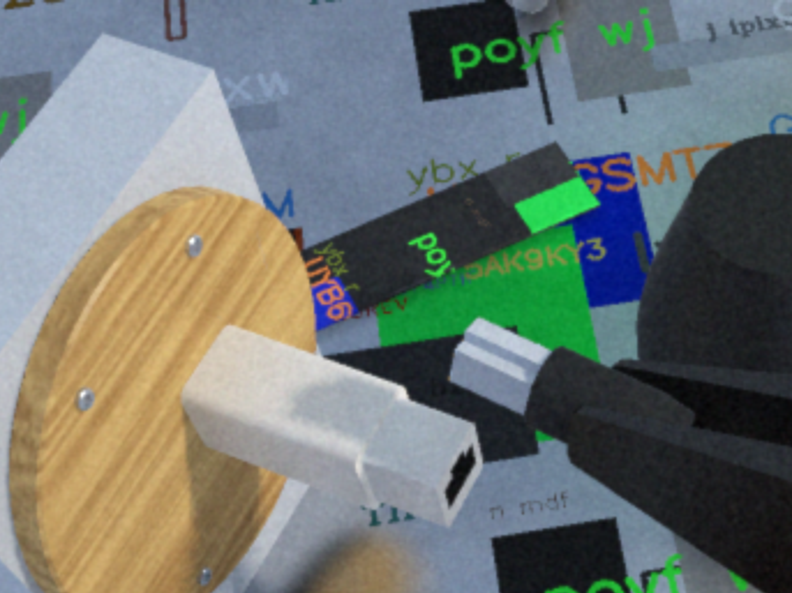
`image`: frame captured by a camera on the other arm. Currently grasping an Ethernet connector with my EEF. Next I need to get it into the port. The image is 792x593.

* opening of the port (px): [460, 476]
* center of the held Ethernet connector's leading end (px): [465, 349]
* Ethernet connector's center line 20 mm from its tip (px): [567, 396]
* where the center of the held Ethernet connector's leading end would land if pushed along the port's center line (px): [461, 348]
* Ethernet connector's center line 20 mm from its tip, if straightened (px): [568, 385]
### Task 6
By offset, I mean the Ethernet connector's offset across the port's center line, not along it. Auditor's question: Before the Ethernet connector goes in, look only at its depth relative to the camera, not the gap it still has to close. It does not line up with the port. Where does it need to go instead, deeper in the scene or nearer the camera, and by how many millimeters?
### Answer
Deeper in the scene, 19.9 mm
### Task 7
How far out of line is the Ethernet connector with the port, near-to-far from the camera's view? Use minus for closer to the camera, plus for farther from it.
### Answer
-19.9 mm
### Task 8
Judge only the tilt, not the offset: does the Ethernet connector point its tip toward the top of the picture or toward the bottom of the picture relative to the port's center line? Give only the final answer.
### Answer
up
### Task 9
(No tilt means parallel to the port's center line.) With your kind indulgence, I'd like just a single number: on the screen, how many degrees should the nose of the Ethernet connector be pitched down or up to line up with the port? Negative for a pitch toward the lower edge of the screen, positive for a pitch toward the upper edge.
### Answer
-5.0°
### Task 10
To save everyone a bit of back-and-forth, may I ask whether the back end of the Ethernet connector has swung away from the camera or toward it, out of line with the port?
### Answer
Away
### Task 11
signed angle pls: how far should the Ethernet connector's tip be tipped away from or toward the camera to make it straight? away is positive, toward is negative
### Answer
+6.3°
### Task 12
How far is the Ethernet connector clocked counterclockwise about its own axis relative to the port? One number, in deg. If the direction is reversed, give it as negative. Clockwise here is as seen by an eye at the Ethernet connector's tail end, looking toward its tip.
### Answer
-22.9
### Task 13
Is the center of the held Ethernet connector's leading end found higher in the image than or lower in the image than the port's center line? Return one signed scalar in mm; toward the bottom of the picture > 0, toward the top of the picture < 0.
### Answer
-22.2
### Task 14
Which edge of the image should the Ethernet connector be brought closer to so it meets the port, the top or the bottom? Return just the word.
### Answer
bottom
